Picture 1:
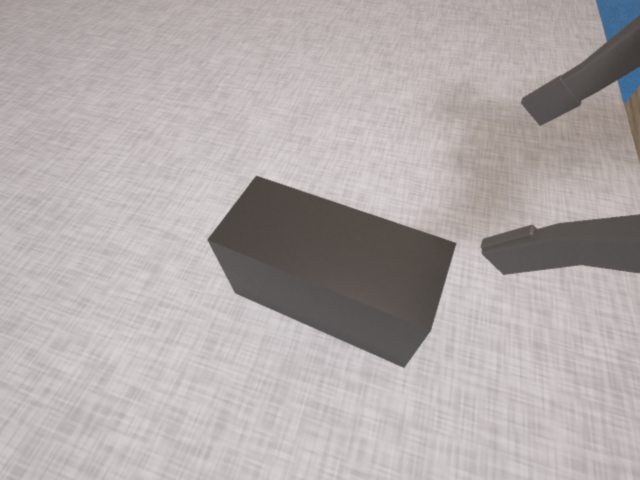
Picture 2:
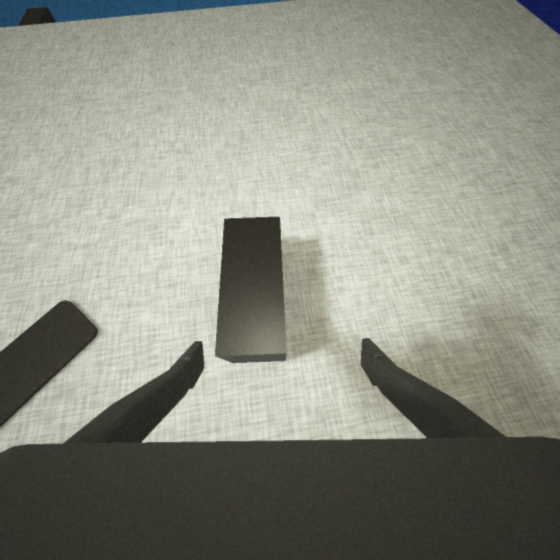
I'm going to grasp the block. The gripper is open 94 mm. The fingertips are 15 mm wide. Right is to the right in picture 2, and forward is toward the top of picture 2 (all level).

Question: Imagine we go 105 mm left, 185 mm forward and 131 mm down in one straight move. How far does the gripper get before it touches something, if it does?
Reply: About 121 mm
